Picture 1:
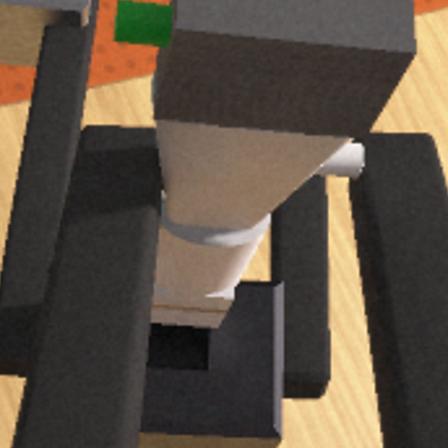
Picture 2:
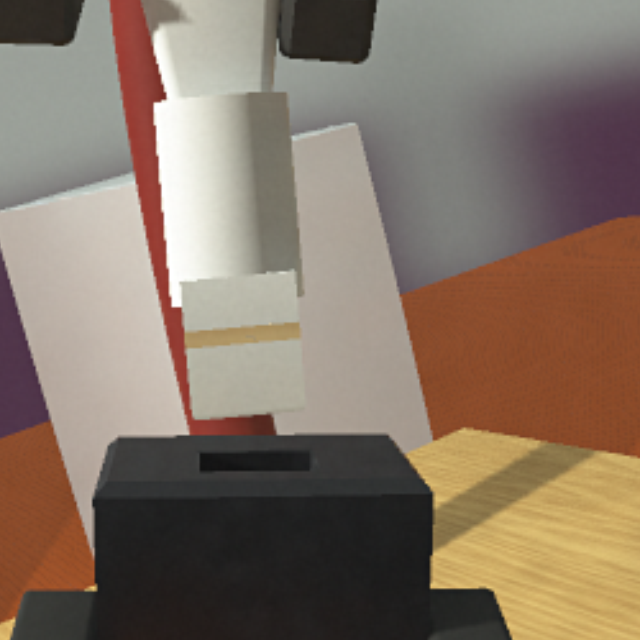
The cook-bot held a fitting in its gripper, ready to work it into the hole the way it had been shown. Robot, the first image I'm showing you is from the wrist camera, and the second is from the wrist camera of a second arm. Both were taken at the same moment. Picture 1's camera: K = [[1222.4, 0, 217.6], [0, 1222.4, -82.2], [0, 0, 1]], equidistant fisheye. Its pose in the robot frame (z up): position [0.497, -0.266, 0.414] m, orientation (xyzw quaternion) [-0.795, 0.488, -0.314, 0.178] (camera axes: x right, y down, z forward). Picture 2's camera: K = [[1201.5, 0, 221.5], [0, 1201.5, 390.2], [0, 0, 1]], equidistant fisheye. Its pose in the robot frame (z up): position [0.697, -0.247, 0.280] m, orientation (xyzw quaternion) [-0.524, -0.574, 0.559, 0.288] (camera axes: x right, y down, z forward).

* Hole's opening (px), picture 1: (165, 336)
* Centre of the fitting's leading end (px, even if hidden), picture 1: (177, 297)
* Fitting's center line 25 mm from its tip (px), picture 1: (201, 239)
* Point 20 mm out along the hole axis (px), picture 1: (170, 293)
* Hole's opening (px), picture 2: (257, 460)
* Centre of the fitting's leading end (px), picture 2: (247, 408)
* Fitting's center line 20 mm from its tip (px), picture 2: (231, 227)
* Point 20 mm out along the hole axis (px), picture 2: (257, 286)
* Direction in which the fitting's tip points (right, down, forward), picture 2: [0.09, 0.98, 0.16]
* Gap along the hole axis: 7 mm
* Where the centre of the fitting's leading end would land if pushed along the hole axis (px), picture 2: (247, 468)
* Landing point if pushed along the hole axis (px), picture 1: (175, 312)
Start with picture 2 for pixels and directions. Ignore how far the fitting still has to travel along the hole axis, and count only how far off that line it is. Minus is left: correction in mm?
1 mm
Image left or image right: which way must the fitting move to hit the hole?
Image right
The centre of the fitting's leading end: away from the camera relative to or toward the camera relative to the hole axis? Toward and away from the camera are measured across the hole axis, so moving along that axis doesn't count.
Toward
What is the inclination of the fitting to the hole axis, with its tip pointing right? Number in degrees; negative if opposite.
5
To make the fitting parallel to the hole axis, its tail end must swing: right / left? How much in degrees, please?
5° right
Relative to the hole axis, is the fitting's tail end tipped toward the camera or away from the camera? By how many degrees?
1° away
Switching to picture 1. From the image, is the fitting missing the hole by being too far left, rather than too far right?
No
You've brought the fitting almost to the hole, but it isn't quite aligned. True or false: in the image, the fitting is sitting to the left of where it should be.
False
